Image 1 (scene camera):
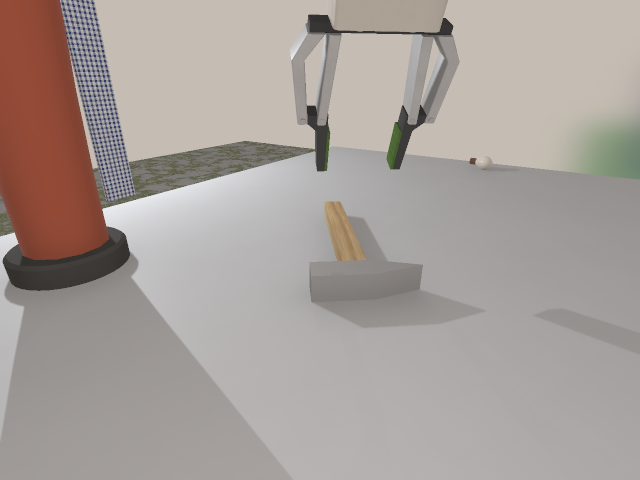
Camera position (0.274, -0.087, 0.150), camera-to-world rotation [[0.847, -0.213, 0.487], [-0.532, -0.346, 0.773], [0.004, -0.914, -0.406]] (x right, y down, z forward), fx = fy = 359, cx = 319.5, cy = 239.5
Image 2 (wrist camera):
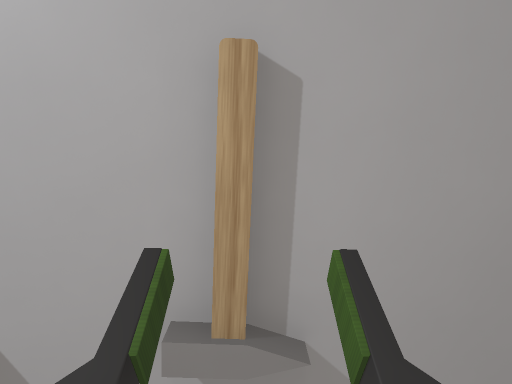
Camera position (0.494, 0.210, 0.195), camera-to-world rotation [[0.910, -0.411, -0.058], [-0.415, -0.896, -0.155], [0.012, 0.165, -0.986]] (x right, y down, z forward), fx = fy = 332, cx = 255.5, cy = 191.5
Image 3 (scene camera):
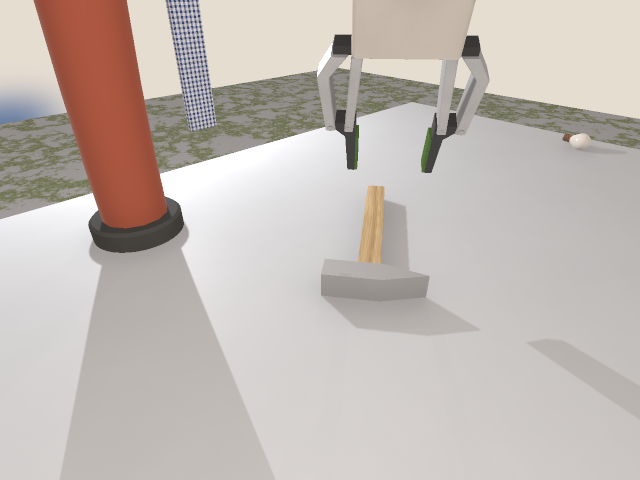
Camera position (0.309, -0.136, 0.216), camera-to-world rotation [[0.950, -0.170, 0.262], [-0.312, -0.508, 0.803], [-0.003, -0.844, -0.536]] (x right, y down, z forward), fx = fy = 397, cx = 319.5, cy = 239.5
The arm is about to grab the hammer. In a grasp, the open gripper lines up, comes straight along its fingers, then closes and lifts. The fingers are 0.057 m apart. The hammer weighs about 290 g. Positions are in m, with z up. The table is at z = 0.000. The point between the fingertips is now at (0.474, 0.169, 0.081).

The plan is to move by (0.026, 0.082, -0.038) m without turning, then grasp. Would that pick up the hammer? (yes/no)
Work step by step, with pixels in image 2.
Open fingertips: (159, 42) and (291, 44)
Their height above the table: 0.043 m
Way in: clear.
Between the pads: nothing. They close 0.025 m short of it.
Answer: no

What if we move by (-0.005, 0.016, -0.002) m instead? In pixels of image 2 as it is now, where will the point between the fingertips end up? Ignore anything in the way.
(220, 230)

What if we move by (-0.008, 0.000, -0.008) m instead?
(231, 265)

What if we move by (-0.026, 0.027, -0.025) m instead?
(169, 211)

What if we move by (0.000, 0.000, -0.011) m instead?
(250, 253)

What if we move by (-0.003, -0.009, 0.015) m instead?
(255, 309)

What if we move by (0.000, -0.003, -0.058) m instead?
(253, 228)

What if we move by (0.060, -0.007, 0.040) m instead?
(493, 250)

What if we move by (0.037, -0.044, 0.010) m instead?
(400, 343)
